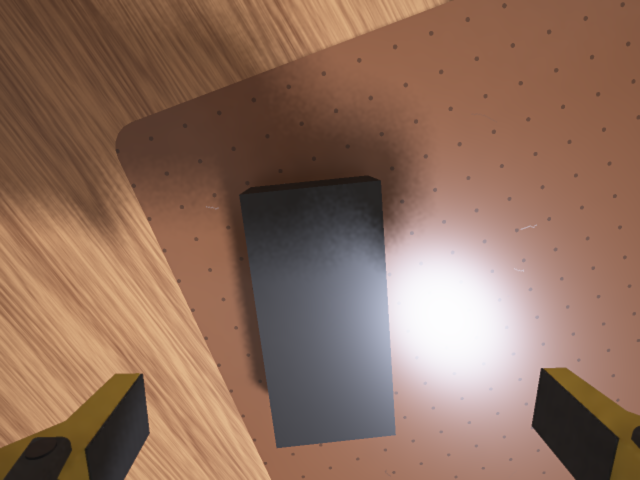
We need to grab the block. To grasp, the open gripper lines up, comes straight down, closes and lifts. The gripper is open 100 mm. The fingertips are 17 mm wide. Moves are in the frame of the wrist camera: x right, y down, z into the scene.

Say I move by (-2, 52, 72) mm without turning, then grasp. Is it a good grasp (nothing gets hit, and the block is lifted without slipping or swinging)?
No

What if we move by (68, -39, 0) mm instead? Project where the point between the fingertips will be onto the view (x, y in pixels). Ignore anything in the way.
(609, 249)
